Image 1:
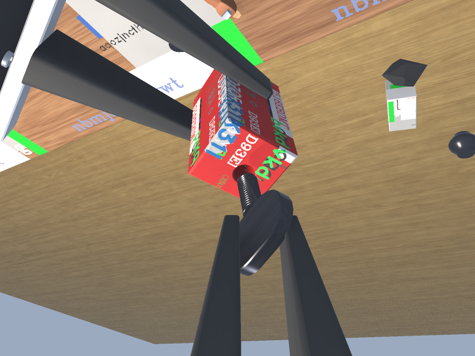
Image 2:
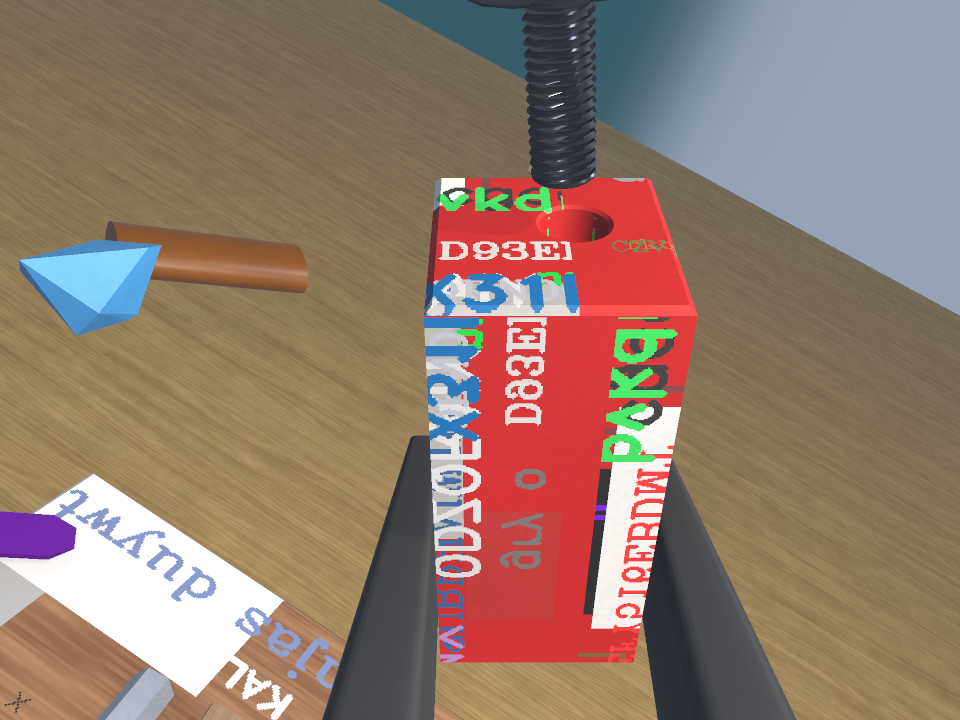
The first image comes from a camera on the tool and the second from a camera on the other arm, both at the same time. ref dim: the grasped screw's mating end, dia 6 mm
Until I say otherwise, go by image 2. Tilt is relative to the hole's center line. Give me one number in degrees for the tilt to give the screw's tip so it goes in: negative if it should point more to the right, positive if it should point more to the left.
+5.0°
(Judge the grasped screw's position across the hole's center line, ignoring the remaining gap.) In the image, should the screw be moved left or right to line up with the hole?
Right
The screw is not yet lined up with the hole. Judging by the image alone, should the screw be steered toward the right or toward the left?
Toward the right
